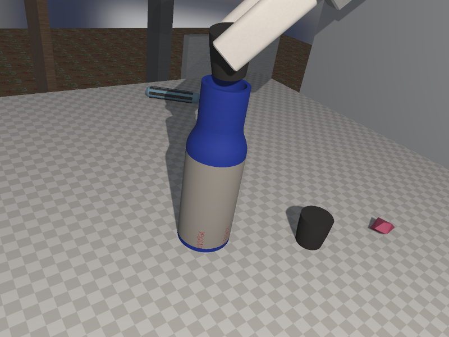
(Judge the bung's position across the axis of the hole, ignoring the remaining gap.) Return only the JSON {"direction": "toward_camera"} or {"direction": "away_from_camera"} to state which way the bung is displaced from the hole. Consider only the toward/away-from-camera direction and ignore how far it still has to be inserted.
{"direction": "away_from_camera"}

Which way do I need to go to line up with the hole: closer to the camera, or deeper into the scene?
Closer to the camera.

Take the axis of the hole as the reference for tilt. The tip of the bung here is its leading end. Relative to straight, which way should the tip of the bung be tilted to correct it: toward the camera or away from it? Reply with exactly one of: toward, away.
toward

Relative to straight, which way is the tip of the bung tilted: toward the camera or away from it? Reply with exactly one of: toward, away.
away

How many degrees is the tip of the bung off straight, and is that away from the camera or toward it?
10°, away from the camera

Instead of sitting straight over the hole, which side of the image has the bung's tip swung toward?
Right

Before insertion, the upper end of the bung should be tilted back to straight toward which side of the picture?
Right

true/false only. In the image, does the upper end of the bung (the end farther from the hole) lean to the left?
true
